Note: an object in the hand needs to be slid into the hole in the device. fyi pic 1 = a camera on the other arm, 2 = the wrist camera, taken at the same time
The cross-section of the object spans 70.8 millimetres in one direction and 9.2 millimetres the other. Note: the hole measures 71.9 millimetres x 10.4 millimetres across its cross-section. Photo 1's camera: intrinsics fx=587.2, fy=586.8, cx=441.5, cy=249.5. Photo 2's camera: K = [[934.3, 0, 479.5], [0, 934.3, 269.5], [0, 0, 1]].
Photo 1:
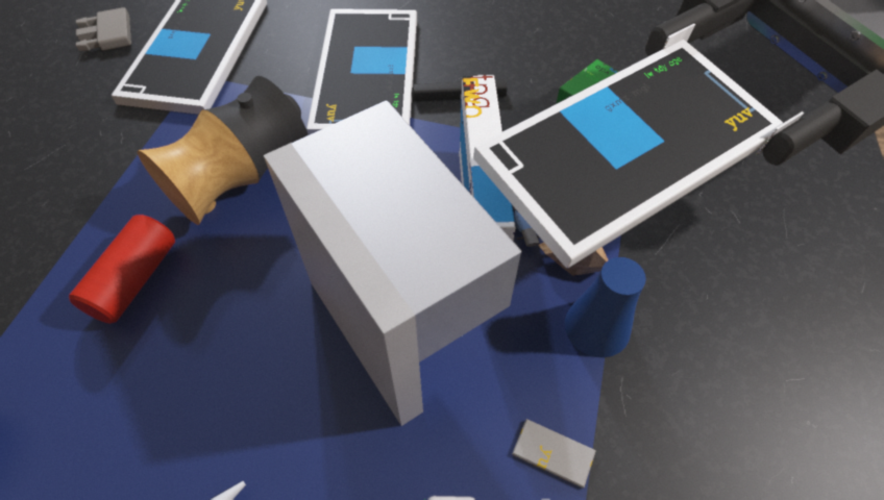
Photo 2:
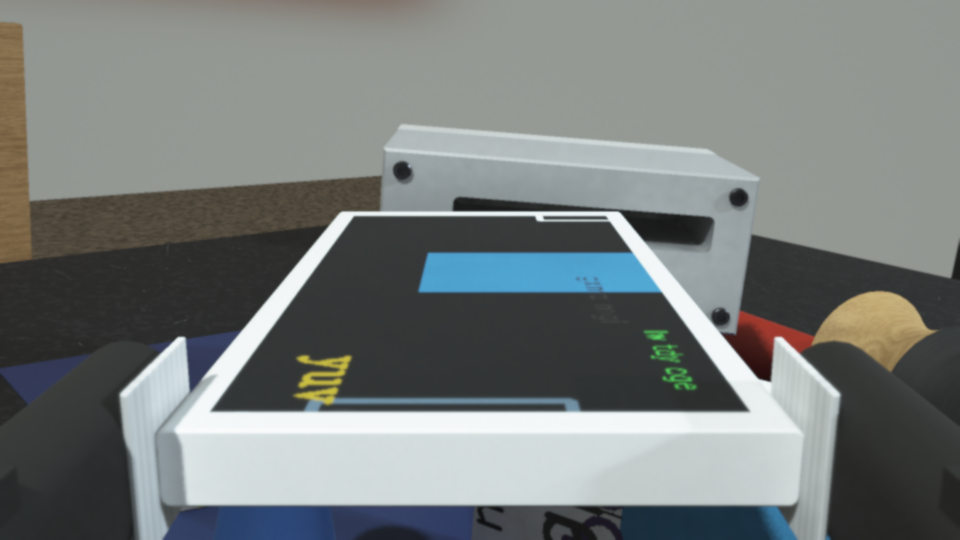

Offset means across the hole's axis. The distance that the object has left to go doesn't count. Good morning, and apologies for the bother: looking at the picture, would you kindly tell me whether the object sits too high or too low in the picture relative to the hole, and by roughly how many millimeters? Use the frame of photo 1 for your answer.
Too low, by 23.7 mm
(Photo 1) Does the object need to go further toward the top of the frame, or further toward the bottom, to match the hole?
Further toward the top
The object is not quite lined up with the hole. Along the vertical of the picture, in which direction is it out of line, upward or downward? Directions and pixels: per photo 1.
Downward
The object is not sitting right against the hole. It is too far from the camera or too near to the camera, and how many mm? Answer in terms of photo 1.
Too near to the camera, by 15.7 mm.
